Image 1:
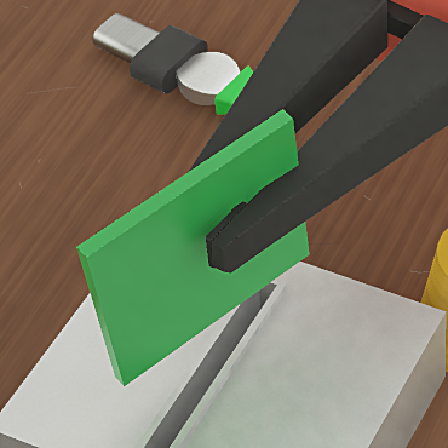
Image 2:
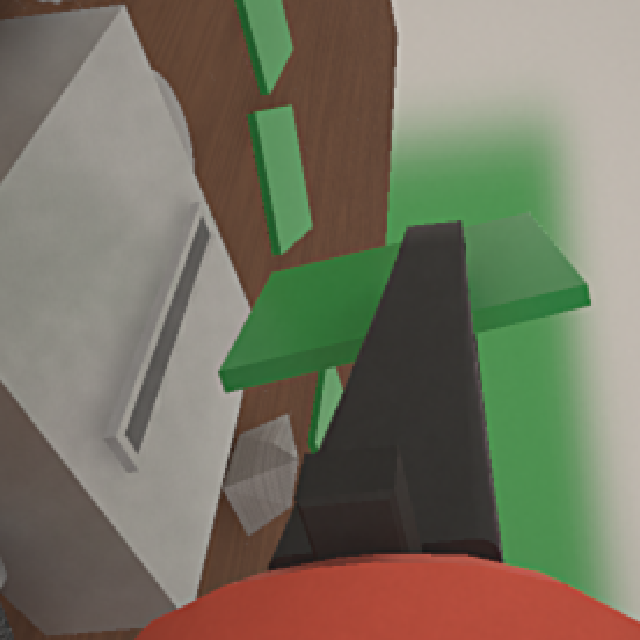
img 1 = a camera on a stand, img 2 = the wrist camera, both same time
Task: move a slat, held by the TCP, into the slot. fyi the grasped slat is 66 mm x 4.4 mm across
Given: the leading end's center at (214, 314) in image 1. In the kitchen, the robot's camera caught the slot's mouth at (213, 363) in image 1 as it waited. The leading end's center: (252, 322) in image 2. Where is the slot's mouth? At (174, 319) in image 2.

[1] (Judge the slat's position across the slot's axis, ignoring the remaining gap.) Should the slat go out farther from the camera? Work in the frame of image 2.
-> Yes
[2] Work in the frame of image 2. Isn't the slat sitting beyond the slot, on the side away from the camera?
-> No
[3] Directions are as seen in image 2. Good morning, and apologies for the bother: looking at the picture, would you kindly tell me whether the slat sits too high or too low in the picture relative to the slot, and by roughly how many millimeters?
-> Too low, by 2.5 mm
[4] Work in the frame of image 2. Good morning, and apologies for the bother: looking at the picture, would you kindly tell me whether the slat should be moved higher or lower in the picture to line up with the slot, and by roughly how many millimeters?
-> Higher, by 2.5 mm
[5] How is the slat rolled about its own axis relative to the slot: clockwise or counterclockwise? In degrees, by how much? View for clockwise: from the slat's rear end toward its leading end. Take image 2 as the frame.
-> 25° clockwise
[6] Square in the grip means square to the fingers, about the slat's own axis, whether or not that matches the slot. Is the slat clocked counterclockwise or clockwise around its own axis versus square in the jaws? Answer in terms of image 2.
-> clockwise
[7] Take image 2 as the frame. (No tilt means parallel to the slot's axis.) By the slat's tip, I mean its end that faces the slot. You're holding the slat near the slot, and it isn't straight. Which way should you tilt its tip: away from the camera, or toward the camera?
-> away
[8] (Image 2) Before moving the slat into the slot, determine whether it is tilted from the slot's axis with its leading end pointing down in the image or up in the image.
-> down
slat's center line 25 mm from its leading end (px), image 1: (205, 268)
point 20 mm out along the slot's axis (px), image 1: (207, 320)
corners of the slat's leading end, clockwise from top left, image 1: (115, 376), (300, 245), (309, 255), (124, 387)
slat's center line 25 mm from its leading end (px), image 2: (363, 296)
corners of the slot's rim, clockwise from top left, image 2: (202, 214), (210, 234), (137, 454), (124, 434)
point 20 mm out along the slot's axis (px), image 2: (261, 310)
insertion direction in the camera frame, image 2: [-0.99, 0.10, 0.05]
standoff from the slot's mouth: 18.4 mm
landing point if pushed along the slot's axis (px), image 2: (170, 330)
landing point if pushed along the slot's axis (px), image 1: (219, 353)
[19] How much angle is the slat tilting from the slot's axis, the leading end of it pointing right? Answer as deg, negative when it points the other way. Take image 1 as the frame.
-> 2
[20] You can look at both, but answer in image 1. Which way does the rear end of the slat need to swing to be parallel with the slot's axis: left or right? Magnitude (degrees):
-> 2° right
